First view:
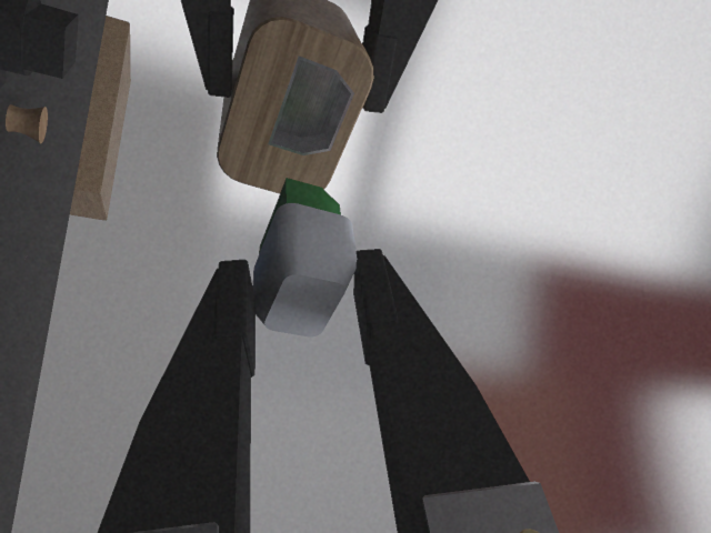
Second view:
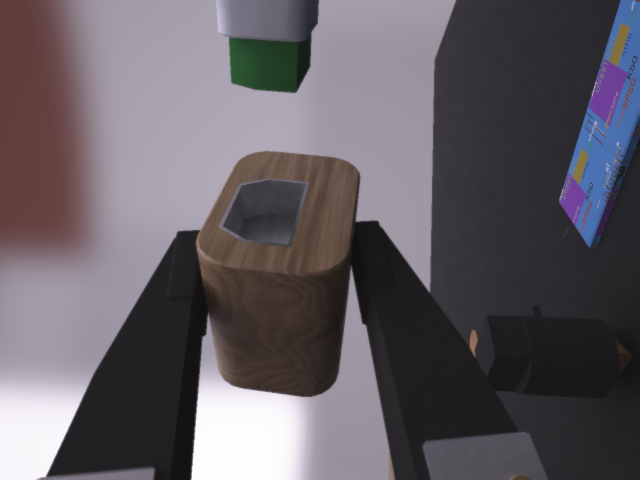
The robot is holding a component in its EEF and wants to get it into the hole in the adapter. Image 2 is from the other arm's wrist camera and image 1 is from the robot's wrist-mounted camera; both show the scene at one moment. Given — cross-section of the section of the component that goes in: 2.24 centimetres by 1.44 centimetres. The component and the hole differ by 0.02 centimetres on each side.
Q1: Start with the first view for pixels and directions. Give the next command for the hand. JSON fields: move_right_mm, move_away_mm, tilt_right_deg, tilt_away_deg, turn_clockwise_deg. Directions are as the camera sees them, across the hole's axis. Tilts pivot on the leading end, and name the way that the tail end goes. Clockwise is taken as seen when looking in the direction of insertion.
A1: {"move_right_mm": 7.3, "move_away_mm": -17.2, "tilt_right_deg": 3, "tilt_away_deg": -6, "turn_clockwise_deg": 1}
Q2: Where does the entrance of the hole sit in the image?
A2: (312, 112)
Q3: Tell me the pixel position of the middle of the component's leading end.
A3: (300, 220)
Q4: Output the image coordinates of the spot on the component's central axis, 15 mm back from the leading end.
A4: (302, 263)
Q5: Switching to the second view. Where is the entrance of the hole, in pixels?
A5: (265, 208)
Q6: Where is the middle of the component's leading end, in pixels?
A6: (272, 76)
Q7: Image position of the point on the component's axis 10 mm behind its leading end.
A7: (271, 28)
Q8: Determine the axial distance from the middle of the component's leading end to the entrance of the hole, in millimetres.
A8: 22.7
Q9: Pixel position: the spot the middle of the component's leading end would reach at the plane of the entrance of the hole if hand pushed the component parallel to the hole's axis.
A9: (274, 164)
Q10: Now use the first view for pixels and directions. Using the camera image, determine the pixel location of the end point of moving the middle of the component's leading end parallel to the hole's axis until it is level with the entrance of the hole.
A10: (295, 175)
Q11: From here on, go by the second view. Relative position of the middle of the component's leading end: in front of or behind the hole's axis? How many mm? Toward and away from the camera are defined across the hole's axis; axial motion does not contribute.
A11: 18.5 mm behind
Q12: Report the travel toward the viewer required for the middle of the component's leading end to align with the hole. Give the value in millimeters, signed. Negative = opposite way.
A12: 18.5
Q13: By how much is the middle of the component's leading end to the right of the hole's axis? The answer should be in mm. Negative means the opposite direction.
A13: 2.7
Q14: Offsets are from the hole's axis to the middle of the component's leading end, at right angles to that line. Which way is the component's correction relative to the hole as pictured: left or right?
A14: Left
